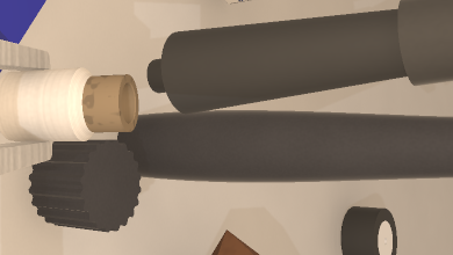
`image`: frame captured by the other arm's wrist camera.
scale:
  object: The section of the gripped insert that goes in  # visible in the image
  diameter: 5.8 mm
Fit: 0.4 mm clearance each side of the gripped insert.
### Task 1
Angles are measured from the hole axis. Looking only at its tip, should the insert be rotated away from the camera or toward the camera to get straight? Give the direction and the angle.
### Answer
Toward the camera, 14.1°
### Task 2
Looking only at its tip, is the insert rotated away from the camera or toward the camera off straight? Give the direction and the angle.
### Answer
Away from the camera, 14.1°
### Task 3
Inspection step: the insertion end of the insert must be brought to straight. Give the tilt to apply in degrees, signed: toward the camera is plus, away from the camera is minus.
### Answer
14.1°
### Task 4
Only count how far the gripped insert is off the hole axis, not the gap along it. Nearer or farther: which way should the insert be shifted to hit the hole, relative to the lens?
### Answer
Nearer
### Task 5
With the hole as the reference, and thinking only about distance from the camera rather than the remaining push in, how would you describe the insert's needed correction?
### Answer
Closer to the camera
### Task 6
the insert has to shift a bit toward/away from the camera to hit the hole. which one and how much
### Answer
toward, 4.9 mm
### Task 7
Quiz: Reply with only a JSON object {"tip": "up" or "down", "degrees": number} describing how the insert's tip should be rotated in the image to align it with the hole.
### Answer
{"tip": "up", "degrees": 4.3}
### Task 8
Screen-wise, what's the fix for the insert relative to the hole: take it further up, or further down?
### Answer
Take it further down on the screen.
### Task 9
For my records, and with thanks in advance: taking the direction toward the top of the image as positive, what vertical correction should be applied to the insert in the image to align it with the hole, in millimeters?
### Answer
-4.3 mm
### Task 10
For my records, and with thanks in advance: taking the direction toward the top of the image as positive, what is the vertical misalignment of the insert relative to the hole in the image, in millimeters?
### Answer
+4.3 mm
